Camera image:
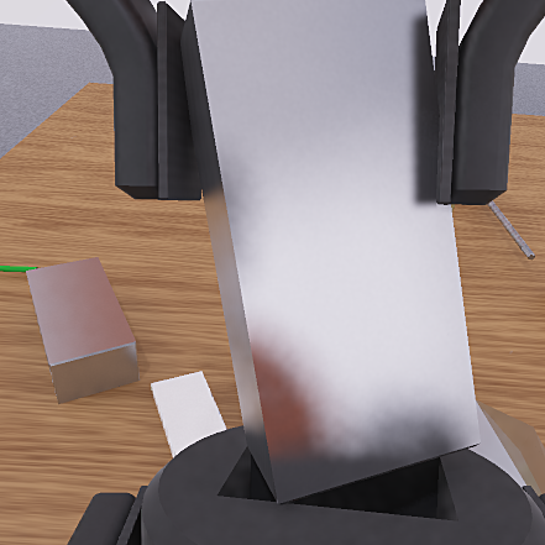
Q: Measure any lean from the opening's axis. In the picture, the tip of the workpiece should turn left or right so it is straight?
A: left

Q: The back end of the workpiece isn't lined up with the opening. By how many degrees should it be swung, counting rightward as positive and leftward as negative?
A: +10°

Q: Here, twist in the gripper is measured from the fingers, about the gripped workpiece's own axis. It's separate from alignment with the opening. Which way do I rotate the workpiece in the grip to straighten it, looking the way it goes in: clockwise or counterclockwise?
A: clockwise

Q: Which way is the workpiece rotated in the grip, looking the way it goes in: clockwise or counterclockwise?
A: counterclockwise

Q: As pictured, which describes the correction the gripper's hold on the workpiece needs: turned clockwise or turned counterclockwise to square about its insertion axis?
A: It needs to be turned clockwise.

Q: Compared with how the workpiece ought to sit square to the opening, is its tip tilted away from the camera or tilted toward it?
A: Away from the camera

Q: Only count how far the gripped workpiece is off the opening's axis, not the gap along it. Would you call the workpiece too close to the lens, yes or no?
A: No

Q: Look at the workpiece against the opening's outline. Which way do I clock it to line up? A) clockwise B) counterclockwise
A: A

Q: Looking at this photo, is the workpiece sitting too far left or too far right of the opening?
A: It's sitting too far right.

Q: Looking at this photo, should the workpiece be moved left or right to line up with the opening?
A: It should be moved left.
